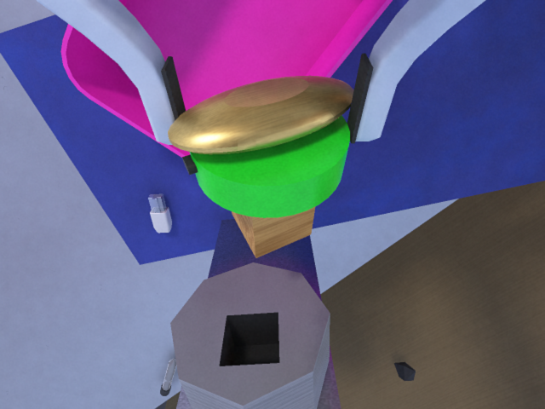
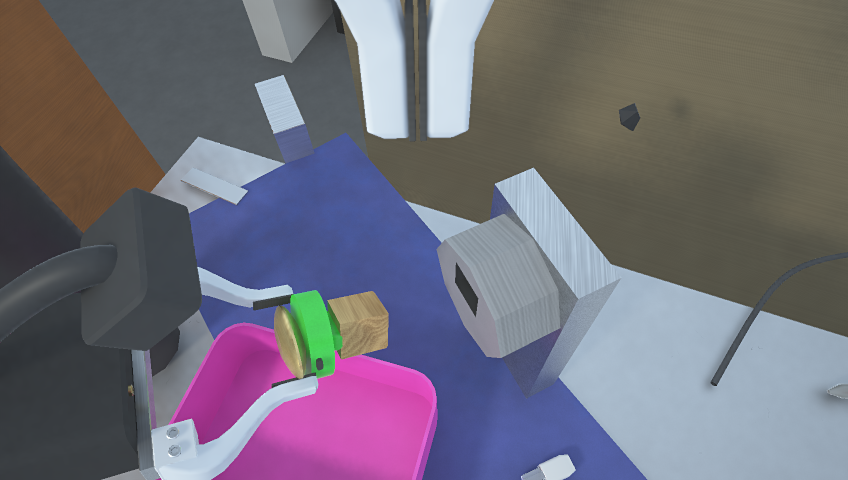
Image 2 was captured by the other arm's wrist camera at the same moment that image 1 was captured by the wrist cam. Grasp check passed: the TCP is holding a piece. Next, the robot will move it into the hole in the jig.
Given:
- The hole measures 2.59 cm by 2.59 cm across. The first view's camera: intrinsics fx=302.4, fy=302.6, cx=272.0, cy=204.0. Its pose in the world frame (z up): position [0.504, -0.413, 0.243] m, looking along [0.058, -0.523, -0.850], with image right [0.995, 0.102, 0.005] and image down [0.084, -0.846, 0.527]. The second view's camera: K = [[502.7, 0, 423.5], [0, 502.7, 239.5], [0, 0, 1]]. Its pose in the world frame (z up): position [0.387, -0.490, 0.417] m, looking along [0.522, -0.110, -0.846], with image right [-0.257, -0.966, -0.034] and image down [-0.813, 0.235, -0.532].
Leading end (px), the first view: (270, 225)
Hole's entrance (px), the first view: (250, 337)
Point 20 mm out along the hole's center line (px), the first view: (244, 308)
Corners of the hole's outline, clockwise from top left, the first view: (226, 315), (278, 312), (279, 363), (219, 366)
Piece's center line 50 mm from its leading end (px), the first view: (268, 123)
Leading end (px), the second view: (380, 318)
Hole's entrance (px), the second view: (466, 290)
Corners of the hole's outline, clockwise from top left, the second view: (455, 261), (478, 298), (475, 317), (455, 282)
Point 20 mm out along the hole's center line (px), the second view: (434, 304)
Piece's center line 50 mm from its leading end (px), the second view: (296, 338)
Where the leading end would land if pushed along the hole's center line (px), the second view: (454, 284)
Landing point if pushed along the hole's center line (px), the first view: (279, 304)

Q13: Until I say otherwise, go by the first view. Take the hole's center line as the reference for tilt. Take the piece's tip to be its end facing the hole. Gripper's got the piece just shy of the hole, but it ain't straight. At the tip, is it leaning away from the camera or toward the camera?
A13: Away

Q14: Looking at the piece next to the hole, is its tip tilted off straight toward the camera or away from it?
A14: Its tip is tilted off away from the camera.

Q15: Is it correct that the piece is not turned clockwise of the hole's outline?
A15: Yes

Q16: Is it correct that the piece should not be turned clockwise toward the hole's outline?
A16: No

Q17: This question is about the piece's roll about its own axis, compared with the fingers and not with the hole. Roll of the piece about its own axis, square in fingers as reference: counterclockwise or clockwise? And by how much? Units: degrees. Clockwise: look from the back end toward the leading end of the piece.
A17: Counterclockwise, 26°

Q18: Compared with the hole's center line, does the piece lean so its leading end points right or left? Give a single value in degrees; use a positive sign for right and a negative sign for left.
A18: -2

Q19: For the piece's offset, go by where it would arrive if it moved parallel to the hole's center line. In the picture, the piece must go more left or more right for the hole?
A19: More left

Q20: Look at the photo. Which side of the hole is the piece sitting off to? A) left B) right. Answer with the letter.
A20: B

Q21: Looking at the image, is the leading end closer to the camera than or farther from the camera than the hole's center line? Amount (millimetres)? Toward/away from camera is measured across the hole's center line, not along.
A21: Farther, 15 mm

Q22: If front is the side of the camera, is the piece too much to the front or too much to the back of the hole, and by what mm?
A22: Too much to the back, 15 mm.
